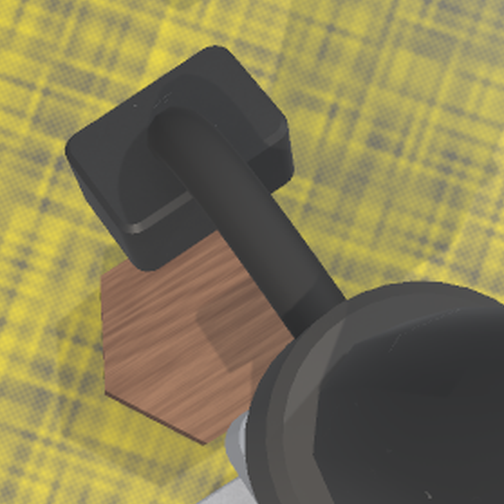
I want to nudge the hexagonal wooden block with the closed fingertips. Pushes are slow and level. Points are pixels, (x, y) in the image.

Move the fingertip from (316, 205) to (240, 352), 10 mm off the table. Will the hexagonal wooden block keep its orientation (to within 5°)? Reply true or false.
false
